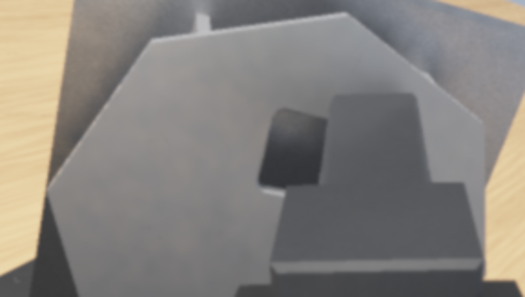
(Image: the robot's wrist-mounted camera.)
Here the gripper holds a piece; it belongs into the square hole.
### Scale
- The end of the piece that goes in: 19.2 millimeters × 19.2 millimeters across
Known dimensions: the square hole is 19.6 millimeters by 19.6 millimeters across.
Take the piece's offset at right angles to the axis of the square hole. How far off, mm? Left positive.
-16 mm

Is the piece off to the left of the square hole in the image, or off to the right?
It's off to the right.

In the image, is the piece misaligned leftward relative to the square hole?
No

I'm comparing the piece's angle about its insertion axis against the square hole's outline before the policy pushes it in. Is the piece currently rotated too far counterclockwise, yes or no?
Yes.

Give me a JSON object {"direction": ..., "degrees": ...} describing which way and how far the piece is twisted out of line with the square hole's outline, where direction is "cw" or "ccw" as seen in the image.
{"direction": "ccw", "degrees": 19}

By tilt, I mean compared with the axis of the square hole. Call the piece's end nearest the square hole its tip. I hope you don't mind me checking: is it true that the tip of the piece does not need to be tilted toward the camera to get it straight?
No

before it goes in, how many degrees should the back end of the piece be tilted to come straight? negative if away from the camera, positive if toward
-7°

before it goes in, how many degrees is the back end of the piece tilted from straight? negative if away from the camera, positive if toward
+7°

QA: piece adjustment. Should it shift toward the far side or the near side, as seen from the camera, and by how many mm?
Far side, 1 mm

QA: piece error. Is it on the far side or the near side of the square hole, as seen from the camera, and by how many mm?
Near side, 1 mm

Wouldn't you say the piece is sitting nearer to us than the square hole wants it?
Yes

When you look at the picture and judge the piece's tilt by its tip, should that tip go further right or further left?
The tip should go further left.

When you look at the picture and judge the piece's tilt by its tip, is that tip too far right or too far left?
The tip is too far right.
